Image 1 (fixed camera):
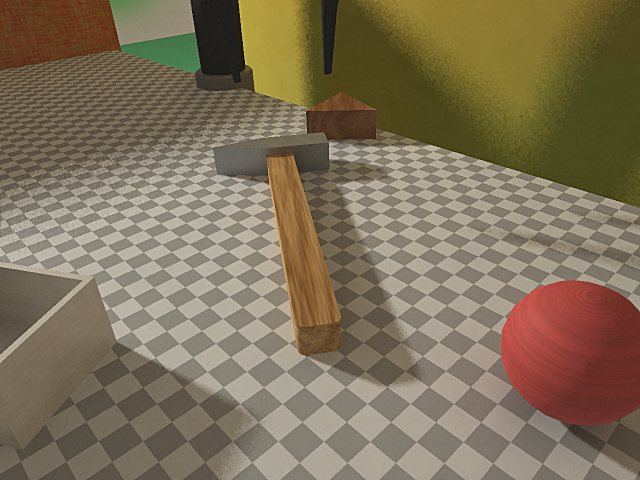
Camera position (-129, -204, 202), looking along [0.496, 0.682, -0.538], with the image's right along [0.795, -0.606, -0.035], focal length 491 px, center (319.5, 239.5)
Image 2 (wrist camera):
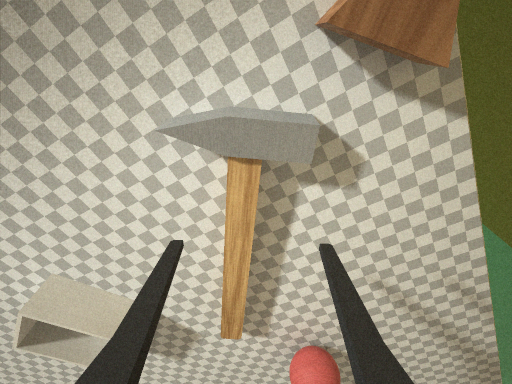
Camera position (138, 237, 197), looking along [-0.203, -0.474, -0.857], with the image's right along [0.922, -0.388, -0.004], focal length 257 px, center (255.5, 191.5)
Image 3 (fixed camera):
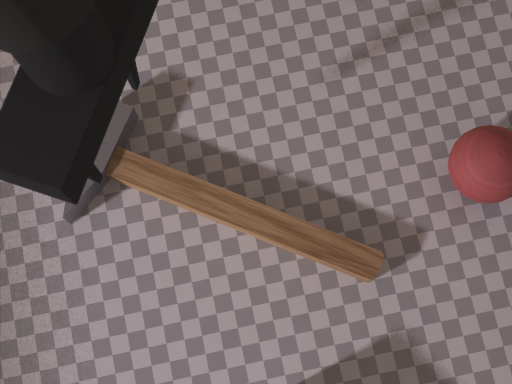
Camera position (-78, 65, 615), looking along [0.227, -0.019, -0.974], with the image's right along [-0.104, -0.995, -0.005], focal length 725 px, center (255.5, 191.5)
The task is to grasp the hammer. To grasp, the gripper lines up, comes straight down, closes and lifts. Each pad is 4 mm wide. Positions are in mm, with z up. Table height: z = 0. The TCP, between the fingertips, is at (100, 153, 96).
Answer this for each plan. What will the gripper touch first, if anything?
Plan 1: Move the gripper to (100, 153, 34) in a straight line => Nothing
